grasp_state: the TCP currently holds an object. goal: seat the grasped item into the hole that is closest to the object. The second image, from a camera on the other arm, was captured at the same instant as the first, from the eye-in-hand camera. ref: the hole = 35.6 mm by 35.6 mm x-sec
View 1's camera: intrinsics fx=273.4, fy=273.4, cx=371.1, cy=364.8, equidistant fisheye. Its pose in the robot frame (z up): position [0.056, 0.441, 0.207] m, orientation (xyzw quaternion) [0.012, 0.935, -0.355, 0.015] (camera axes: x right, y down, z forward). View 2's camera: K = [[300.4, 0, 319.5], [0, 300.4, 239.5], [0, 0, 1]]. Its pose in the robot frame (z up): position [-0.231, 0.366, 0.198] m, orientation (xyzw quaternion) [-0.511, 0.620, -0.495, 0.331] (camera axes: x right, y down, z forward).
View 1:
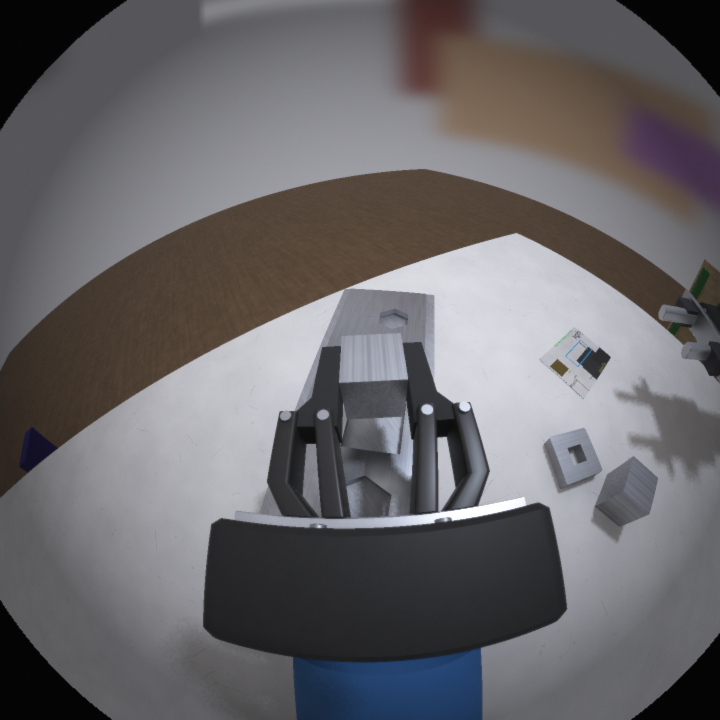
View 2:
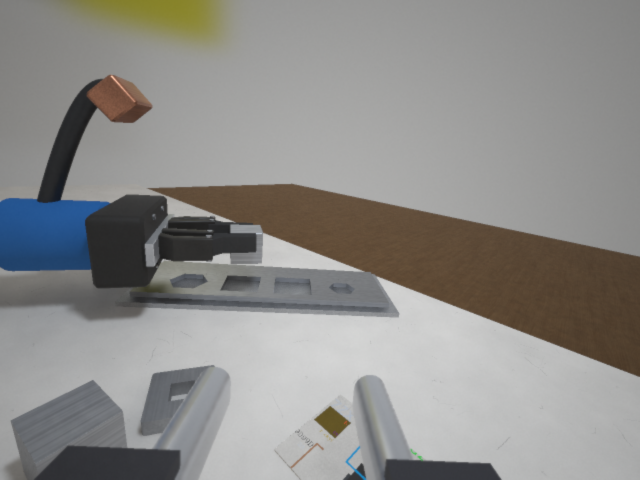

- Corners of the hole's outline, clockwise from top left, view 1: [352, 397], [406, 404], [400, 454], [340, 446]
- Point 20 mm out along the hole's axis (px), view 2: [242, 265]
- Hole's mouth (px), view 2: [241, 283]
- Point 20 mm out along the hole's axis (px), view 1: [373, 407]
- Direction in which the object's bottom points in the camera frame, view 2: [-0.09, 0.95, 0.29]
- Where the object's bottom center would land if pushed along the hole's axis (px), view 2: [244, 283]
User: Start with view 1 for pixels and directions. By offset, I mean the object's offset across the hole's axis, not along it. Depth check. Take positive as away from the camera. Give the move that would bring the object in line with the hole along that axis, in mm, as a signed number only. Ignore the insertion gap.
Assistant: -3
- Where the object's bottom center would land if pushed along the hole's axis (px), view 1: [375, 420]
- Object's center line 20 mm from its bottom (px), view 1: [373, 371]
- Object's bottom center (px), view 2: [245, 258]
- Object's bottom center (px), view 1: [374, 394]
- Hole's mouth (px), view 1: [374, 424]
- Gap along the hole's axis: 27 mm
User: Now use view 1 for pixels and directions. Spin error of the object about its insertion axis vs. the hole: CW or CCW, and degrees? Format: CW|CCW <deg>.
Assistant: CCW 11
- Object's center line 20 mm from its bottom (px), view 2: [246, 239]
